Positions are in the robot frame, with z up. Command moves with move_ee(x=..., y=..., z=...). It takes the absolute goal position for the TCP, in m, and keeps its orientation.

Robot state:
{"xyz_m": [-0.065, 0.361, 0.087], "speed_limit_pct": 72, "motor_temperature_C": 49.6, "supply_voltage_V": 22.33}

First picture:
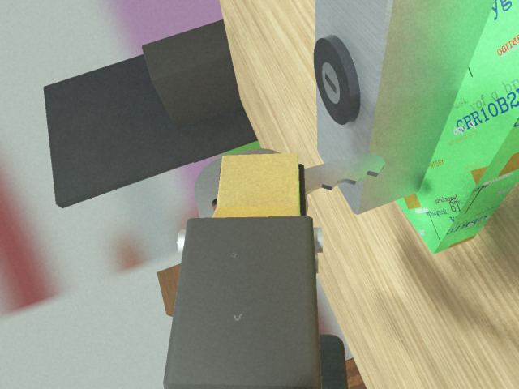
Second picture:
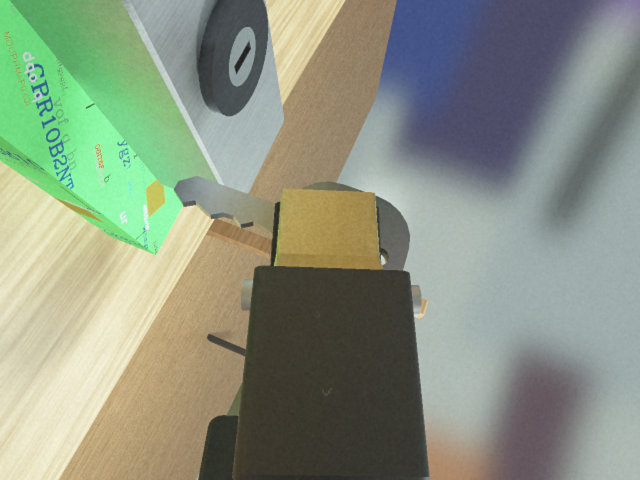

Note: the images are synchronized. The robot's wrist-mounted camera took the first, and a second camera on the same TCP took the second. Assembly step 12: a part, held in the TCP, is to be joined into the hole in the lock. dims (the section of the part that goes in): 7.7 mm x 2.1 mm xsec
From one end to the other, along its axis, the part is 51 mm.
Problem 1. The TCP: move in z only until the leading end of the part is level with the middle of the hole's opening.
move_ee(x=-0.065, y=0.361, z=0.085)
